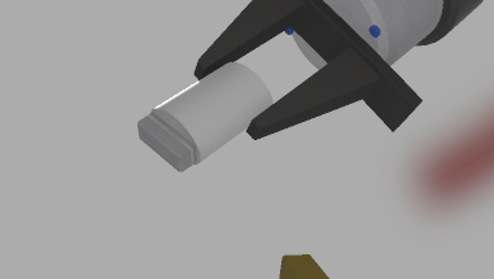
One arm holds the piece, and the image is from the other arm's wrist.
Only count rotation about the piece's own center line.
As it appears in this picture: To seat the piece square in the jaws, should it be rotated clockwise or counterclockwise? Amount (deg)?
Clockwise, 20.3°

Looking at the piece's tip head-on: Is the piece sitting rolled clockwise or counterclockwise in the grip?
Counterclockwise

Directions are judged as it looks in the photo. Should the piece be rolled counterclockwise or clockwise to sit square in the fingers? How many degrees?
Clockwise, 20.3°
